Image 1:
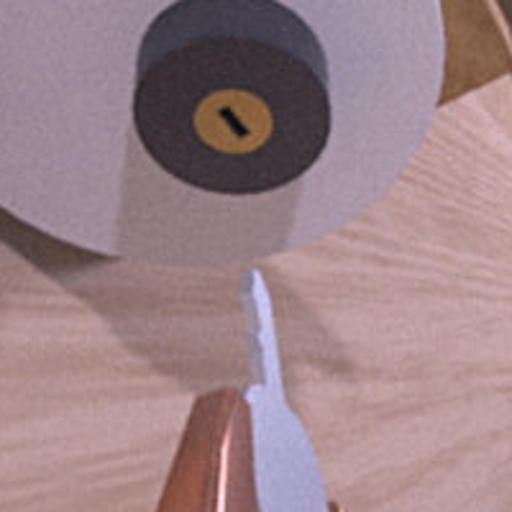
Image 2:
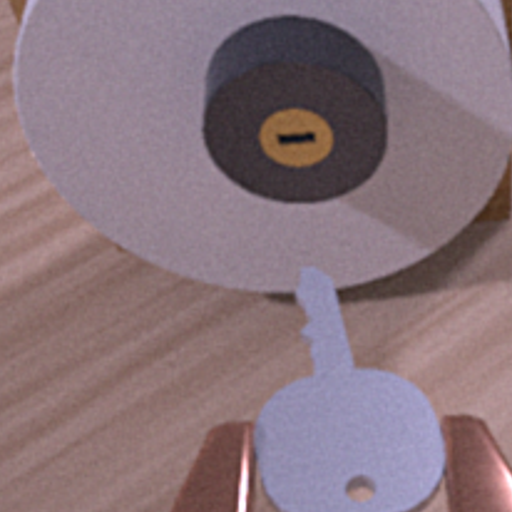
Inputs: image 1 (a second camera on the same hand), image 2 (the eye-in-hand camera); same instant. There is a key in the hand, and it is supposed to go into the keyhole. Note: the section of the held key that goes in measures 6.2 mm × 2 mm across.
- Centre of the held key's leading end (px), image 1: [250, 273]
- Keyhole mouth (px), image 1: [233, 122]
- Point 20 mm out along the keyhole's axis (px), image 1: [233, 208]
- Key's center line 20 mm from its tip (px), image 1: [267, 394]
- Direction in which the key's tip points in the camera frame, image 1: [-0.18, -0.88, 0.44]
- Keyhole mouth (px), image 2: [296, 138]
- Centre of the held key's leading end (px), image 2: [307, 271]
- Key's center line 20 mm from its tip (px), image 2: [332, 373]
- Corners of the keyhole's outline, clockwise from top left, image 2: [276, 134], [314, 131], [316, 142], [278, 145]
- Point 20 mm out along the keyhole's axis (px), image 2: [296, 222]
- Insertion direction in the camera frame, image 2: [-0.09, -0.81, 0.57]
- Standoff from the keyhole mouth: 32.3 mm
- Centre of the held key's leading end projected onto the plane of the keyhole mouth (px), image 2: [307, 130]
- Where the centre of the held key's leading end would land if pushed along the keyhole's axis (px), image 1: [248, 127]
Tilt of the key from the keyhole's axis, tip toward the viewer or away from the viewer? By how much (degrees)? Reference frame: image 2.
2.1° away
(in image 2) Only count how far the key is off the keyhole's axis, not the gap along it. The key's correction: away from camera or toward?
Away from the camera.
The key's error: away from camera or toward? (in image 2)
Toward the camera.
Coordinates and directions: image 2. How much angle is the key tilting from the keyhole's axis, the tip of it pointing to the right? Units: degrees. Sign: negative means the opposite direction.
-9.4
